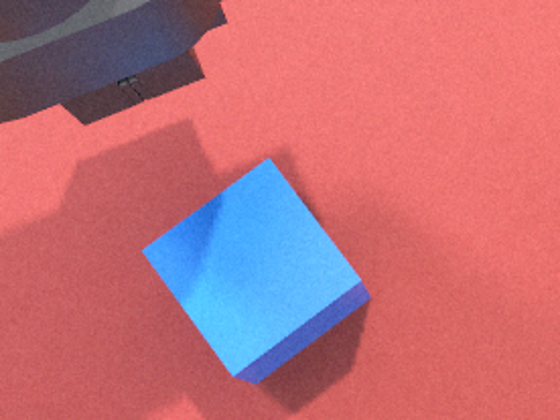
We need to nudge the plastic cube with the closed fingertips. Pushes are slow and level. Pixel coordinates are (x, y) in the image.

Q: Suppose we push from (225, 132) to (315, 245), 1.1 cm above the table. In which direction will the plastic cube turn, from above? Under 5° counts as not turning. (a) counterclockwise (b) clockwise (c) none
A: b
